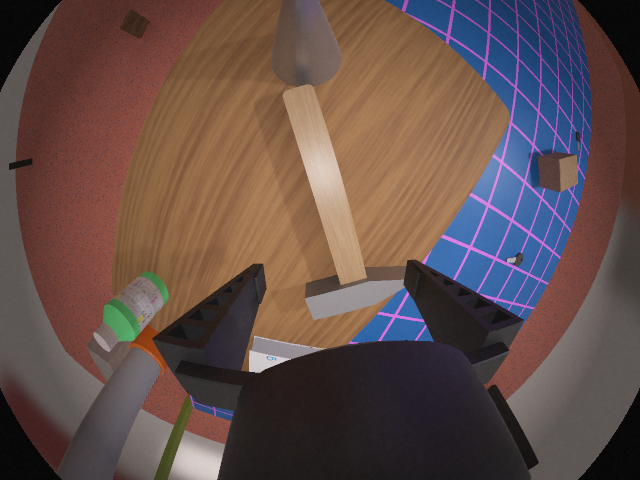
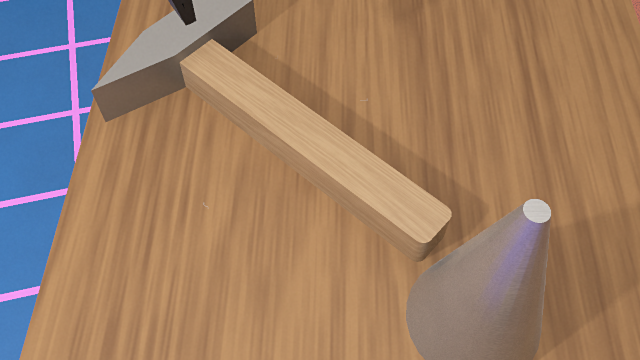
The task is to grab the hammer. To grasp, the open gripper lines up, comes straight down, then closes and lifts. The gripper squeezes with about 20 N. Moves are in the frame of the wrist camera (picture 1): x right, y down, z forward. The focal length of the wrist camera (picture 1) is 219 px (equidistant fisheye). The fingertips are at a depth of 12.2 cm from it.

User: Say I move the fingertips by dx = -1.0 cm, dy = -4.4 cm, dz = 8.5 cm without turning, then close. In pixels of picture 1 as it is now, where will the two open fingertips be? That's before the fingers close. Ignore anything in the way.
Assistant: (276, 216) and (362, 214)

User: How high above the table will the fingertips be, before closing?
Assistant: 1.1 cm

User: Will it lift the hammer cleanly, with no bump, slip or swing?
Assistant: No.

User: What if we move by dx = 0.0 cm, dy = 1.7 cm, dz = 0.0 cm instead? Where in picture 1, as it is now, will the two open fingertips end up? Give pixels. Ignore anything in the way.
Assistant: (266, 304) and (404, 300)

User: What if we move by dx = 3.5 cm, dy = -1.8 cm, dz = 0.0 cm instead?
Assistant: (325, 245) and (452, 242)

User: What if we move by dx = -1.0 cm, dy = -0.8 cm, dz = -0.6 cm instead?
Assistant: (244, 263) and (392, 260)

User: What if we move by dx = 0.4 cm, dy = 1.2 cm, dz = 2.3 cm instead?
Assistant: (280, 288) and (397, 284)
